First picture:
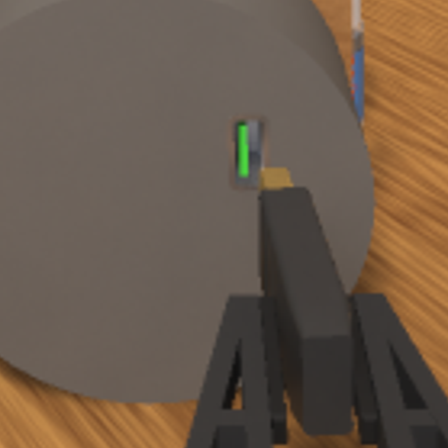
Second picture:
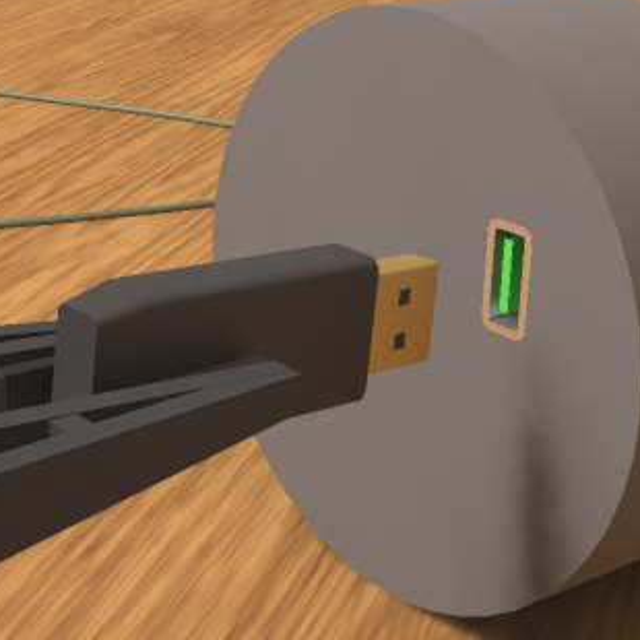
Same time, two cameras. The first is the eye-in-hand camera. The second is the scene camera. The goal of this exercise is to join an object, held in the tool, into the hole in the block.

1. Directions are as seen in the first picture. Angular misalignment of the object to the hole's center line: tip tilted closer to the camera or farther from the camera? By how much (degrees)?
3° farther
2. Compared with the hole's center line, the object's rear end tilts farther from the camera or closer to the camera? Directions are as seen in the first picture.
closer
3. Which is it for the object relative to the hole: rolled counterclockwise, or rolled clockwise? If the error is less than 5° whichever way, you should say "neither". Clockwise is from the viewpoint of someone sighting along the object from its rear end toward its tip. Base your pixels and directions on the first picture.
neither
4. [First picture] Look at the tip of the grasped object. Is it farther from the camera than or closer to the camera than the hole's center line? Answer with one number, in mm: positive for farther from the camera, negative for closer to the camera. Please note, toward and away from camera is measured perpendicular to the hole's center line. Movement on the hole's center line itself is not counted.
-0.6
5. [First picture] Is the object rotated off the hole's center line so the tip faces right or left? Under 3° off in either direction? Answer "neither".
left
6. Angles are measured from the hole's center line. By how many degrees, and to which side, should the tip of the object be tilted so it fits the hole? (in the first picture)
4° to the right
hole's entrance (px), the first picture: (248, 153)
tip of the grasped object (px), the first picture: (273, 201)
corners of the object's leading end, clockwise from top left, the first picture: (259, 167), (287, 166), (288, 234), (260, 235)
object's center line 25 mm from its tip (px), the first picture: (297, 280)
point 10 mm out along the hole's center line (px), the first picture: (251, 181)
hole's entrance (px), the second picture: (506, 279)
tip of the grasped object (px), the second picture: (420, 306)
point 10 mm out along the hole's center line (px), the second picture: (449, 293)
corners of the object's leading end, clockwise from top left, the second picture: (412, 252), (441, 262), (429, 360), (401, 349)
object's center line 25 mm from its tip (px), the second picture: (264, 338)
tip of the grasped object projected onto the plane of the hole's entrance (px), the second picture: (526, 280)
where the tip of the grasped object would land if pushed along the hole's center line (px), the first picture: (267, 148)
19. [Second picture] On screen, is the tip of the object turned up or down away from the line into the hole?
down
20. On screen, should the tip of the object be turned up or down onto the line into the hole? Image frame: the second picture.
up
